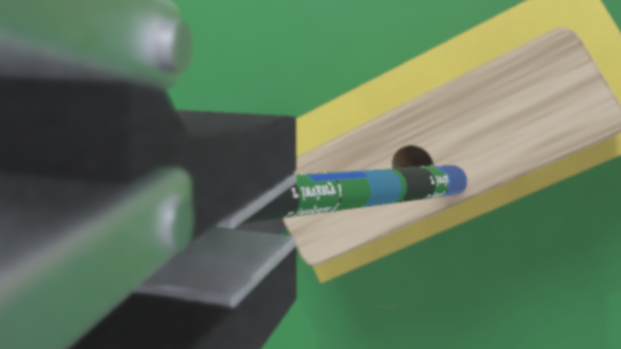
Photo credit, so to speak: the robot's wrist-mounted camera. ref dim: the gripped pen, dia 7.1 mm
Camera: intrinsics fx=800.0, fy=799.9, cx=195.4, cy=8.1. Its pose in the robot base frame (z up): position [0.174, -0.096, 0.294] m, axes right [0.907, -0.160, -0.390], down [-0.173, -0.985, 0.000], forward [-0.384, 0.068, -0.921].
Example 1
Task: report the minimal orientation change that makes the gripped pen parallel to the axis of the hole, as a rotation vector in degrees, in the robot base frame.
[10, 15, 0]
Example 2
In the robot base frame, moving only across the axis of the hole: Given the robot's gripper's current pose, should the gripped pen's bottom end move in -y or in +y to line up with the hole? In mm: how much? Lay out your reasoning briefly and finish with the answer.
Move right ≈ -11.1 mm, along [0.98, -0.17, 0.00]
Move down in the image ≈ -0.7 mm, along [-0.17, -0.98, 0.00]
y: -11.1 × -0.17 + -0.7 × -0.98 = 2.6 mm
Answer: 2.6 mm +y
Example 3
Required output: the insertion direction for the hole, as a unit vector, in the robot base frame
[0.00, 0.00, -1.00]
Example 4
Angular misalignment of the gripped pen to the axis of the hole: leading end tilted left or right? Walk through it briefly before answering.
Leading end at x=454, y=179
50 mm back along its center line: x=352, y=189
If it were straight, that would be at x=429, y=234
The difference has a component of 79.5 px left
At about 5.48 px/mm, that's 79.5 / 5.48 = 14.5 mm
Its tail end leans asin(14.5 / 50) = 17° that way, so its leading end points right
Answer: right
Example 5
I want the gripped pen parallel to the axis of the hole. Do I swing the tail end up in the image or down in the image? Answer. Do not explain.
down
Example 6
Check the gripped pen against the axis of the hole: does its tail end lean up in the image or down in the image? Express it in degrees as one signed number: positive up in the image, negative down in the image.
7
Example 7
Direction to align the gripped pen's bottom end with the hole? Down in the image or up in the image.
up
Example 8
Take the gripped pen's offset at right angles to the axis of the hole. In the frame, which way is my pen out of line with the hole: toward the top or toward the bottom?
bottom
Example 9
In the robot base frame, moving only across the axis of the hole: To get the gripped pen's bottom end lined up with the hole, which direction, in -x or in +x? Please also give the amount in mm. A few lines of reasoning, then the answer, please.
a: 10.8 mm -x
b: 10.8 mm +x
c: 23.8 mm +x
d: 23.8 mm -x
Move right ≈ -11.1 mm, along [0.98, -0.17, 0.00]
Move down in the image ≈ -0.7 mm, along [-0.17, -0.98, 0.00]
x: -11.1 × 0.98 + -0.7 × -0.17 = -10.8 mm
Answer: a
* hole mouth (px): x=412, y=165
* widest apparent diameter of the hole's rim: 44 px
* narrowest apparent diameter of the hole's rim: 40 px
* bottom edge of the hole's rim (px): x=412, y=186
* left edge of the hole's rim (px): x=391, y=164
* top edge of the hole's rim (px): x=412, y=145
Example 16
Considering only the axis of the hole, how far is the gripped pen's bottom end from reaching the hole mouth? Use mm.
Unclear from nearly end-on: roughly 0 to 20 mm. A look from the side would settle it.
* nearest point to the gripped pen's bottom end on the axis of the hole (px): x=406, y=173
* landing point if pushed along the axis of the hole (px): x=458, y=171
